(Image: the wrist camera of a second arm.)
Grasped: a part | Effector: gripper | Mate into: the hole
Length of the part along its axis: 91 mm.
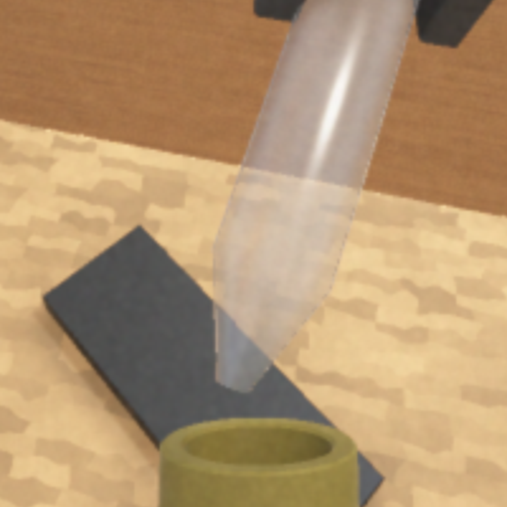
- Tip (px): (232, 386)
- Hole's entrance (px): (258, 441)
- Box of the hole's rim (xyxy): [184, 422, 332, 464]
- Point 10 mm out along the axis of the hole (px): (258, 367)
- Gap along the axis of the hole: 7.7 mm
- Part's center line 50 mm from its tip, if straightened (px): (235, 56)
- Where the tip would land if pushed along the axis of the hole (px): (232, 444)
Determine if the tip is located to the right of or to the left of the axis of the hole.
Left
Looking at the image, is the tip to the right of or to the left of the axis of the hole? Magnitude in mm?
Left, 3.8 mm
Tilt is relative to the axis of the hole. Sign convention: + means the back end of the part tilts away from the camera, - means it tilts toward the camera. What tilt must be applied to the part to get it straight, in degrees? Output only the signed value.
-3
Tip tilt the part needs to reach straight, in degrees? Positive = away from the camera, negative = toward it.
+3°
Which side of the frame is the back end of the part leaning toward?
Right
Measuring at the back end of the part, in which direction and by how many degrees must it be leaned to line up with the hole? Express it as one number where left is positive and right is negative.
+19°
